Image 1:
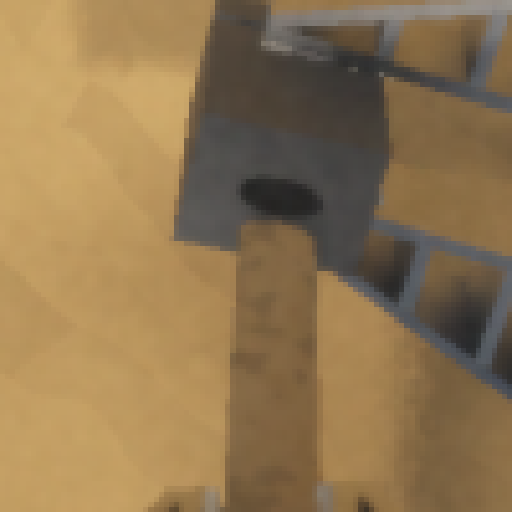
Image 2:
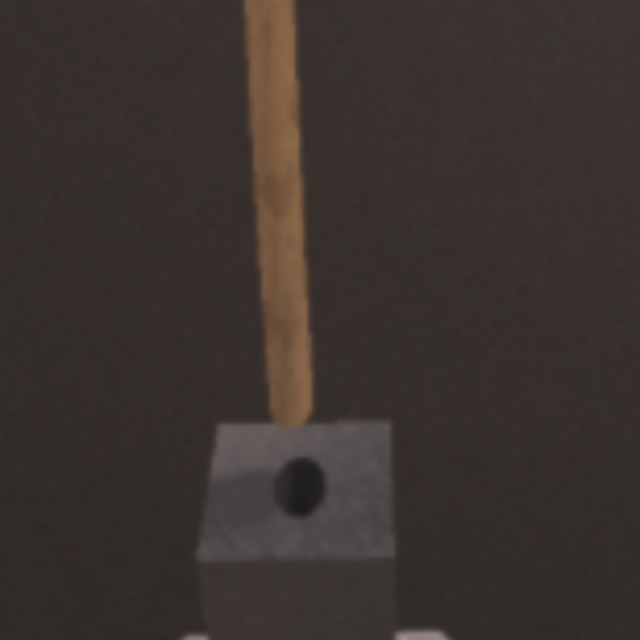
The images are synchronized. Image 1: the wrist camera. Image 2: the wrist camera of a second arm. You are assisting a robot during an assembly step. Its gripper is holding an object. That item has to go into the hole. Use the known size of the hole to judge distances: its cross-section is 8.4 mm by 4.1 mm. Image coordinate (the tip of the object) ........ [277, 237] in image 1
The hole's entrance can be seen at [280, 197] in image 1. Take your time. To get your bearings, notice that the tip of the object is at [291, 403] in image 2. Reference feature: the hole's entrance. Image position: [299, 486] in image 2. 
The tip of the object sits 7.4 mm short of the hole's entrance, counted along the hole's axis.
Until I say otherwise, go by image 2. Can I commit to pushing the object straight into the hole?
Yes. It's lined up and straight, so push it straight in.
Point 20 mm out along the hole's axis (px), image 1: [278, 309]
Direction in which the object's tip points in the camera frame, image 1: [-0.10, -0.41, 0.90]
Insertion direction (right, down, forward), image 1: [-0.11, -0.41, 0.91]
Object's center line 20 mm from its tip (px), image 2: [276, 149]
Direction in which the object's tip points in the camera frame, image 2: [-0.01, 0.91, 0.42]
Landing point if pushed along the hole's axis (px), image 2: [297, 485]
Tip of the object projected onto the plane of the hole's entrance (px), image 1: [278, 199]
